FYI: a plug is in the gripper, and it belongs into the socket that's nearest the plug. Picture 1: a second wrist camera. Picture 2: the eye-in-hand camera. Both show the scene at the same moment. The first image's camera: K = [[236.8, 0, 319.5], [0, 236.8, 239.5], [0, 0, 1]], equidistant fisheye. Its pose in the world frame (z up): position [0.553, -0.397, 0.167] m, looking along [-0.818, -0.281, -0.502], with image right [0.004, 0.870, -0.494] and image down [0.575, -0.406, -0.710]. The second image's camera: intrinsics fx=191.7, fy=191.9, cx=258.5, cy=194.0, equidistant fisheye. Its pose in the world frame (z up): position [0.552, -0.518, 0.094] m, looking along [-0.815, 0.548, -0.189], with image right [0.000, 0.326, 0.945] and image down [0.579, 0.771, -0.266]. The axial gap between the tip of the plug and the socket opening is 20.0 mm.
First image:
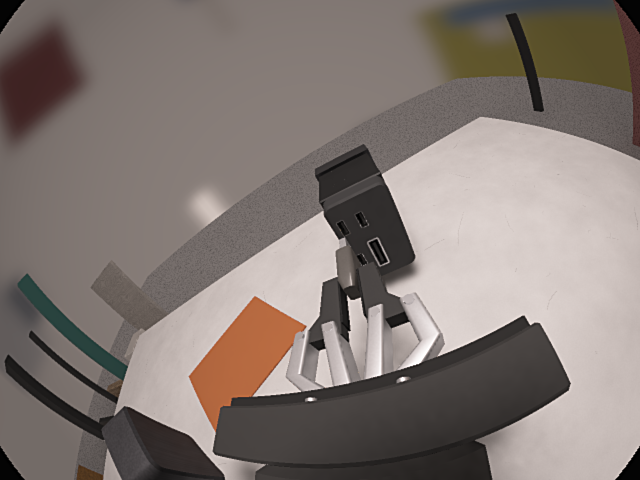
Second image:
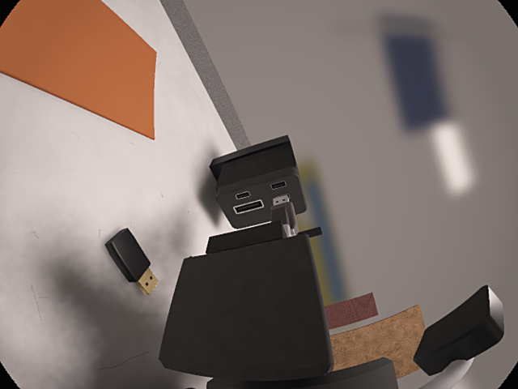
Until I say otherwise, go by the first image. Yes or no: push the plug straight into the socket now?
Yes. It's lined up and straight, so guide it straight in.
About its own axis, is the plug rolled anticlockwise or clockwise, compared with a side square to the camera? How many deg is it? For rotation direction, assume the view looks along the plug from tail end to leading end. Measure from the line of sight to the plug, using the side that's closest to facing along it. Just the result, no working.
Anticlockwise, 19°
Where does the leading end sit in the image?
(345, 245)
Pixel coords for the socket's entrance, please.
(343, 228)
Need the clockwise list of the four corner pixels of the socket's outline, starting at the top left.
(336, 223), (342, 220), (350, 233), (344, 236)
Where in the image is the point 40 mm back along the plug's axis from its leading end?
(352, 291)
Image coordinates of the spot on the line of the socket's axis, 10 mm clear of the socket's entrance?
(344, 236)
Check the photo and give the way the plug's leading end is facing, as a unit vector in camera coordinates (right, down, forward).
[0.00, -0.58, 0.82]
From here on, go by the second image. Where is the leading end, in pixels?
(280, 198)
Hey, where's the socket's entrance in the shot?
(278, 185)
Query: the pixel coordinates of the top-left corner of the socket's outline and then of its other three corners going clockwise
(271, 184), (284, 181), (285, 185), (272, 189)
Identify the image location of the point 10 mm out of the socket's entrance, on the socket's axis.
(279, 191)
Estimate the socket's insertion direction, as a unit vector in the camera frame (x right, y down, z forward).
[0.00, -0.58, 0.82]
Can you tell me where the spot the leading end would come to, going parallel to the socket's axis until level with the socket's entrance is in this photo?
(278, 185)
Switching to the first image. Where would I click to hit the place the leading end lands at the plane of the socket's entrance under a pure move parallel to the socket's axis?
(343, 228)
